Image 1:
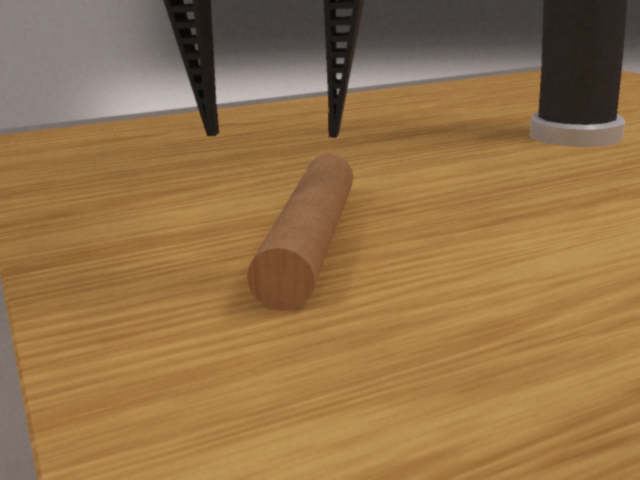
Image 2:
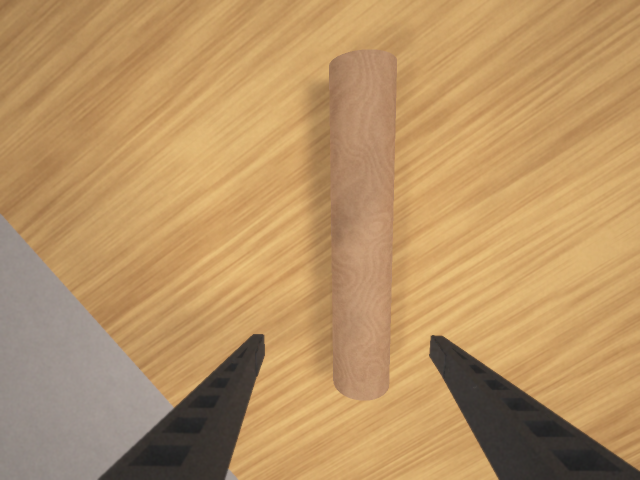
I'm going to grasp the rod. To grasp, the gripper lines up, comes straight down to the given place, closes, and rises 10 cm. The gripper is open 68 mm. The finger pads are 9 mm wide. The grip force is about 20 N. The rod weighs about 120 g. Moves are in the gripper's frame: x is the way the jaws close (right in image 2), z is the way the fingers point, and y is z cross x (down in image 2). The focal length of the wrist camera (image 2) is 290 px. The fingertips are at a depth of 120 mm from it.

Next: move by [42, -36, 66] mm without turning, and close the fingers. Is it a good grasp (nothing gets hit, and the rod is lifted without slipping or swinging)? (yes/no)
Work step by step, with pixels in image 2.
Open fingertips: [352, 233] and [463, 234]
Their height above the table: 17 mm
Way in: a finger hits the rod at [355, 231].
Answer: no
